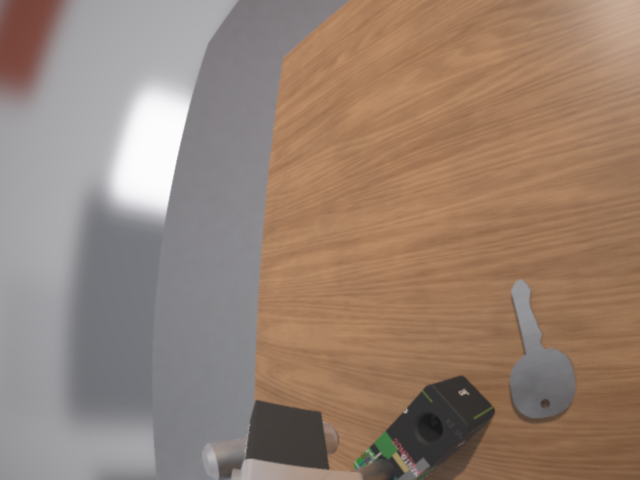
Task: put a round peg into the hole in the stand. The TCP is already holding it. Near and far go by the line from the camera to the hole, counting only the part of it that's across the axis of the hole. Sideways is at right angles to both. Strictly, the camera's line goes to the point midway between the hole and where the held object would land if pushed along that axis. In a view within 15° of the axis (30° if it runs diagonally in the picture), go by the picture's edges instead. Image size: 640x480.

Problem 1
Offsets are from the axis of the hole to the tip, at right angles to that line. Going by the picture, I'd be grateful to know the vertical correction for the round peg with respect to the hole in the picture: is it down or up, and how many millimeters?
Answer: Down, 8.8 mm
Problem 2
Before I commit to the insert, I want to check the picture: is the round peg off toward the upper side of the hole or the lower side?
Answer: It's off toward the upper side in the picture.
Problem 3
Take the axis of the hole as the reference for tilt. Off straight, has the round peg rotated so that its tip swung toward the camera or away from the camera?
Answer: Toward the camera
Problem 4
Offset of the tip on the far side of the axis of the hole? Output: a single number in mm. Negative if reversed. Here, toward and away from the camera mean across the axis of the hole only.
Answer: 4.8
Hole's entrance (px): (428, 428)
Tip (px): (332, 436)
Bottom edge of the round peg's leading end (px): (335, 447)
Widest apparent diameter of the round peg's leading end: 22 px
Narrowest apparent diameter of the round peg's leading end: 12 px
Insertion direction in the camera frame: [0.77, 0.18, 0.61]
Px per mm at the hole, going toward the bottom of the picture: 2.4
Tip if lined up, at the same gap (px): (349, 459)
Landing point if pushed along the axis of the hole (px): (411, 412)
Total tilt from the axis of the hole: 6°
